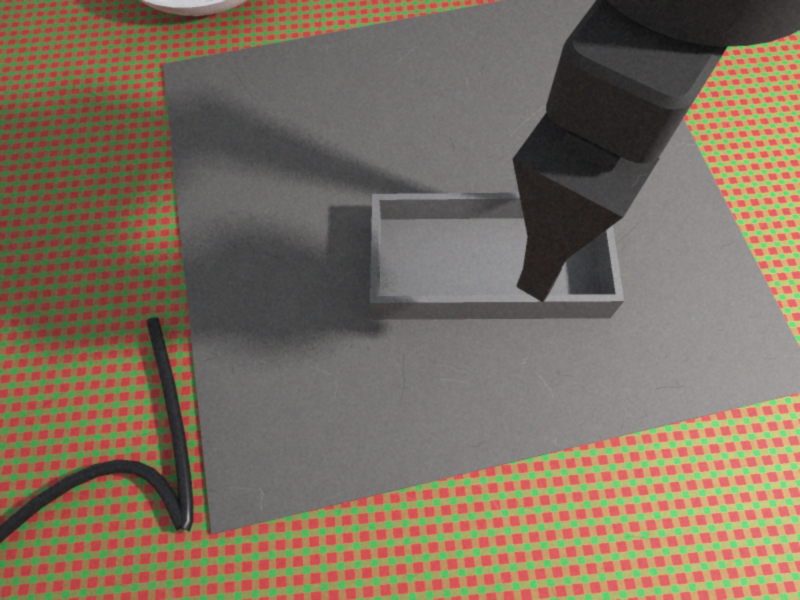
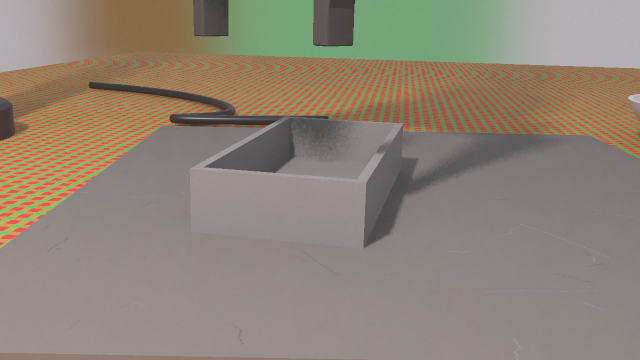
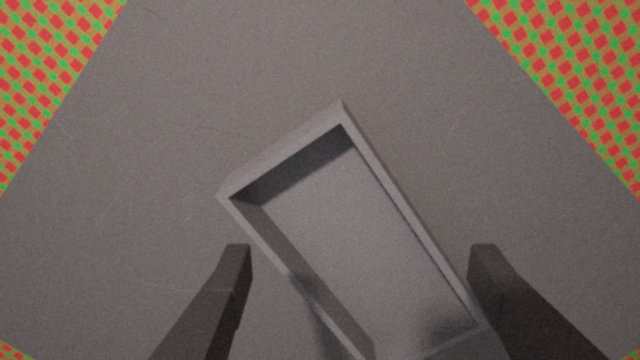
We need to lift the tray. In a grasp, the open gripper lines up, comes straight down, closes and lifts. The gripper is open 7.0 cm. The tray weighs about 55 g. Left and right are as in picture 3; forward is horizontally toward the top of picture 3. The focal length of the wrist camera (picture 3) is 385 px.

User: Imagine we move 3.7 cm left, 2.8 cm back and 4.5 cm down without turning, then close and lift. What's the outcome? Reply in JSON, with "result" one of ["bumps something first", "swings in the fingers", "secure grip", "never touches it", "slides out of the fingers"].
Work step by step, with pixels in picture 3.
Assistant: Open fingertips: [195, 256] and [346, 256]
Their height above the table: 2.7 cm
Way in: clear.
Between the pads: nothing. They close 0.2 cm short of it.
Answer: {"result": "never touches it"}
